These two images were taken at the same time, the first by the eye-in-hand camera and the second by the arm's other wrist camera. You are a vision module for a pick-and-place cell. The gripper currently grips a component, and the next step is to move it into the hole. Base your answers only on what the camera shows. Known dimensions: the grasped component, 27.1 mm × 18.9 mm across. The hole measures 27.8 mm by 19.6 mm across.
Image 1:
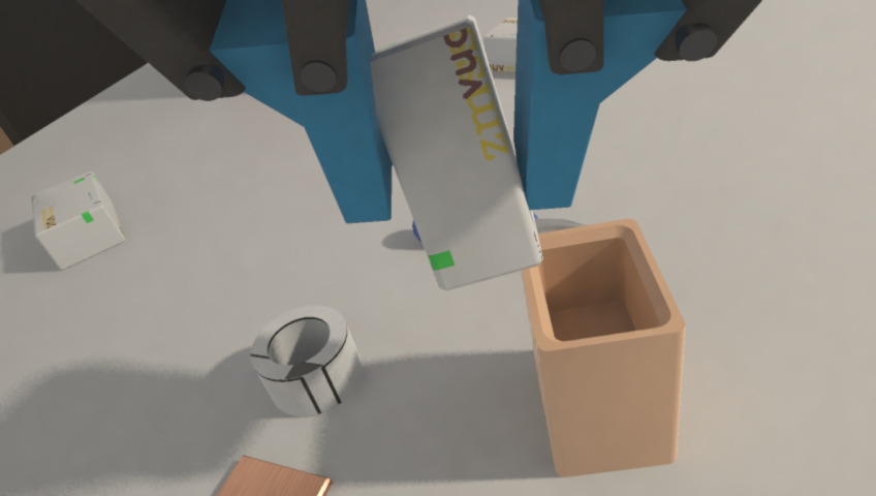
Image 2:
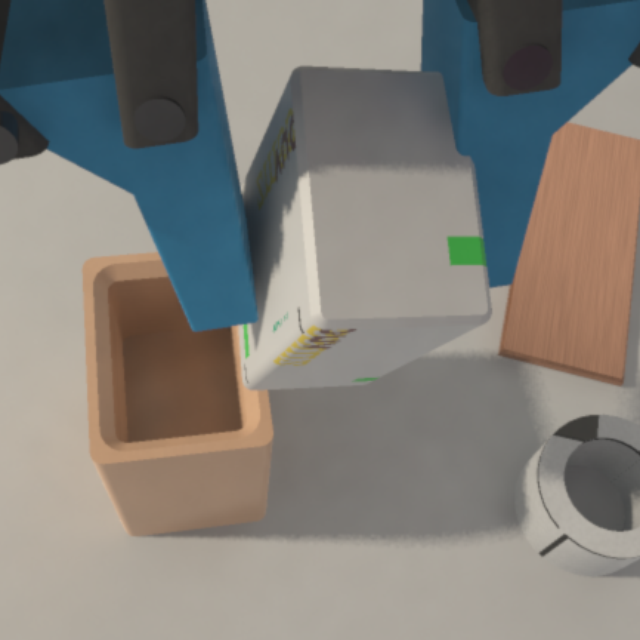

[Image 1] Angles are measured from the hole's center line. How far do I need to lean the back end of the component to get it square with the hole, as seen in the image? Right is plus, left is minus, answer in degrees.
9°

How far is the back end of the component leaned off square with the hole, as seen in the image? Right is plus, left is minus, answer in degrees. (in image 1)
-9°

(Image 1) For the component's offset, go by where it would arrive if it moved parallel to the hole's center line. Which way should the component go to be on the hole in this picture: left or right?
right

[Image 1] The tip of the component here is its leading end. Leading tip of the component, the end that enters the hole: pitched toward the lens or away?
Toward the lens

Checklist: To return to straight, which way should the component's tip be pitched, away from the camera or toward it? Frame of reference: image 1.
The tip should be pitched 15° away from the camera.

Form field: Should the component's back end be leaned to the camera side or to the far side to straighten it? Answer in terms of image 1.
The back end should be leaned 15° to the camera side.

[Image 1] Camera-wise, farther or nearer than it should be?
Nearer
